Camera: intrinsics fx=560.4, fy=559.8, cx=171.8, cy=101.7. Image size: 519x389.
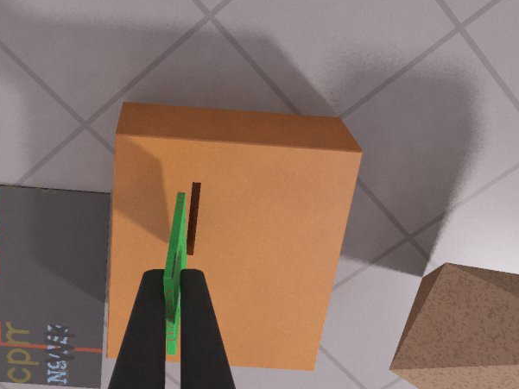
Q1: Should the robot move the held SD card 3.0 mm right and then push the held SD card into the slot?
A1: Not yet. Swing the held SD card's rear end 6° right and 5° closer to the camera, pivoting on its leading end. Twist it 6° clockwise, as seen from its rear end. Then make that move, and push it straight in.
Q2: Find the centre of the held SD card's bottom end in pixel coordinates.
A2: [182, 227]
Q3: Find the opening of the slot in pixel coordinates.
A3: [192, 219]
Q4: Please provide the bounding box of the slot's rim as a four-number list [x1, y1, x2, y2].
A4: [185, 182, 201, 255]
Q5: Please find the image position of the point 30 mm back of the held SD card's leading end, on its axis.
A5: [170, 311]
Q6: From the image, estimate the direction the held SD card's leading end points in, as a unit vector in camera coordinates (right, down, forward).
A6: [0.11, -0.44, 0.89]
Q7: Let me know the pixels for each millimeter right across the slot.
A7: 3.5
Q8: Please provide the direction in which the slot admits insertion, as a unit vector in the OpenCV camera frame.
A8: [0.01, -0.37, 0.93]
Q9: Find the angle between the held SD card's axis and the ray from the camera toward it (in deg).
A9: 39°
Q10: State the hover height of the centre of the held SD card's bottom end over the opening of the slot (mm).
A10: 4.2 mm
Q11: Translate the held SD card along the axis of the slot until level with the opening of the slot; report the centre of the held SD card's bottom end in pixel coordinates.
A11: [182, 218]
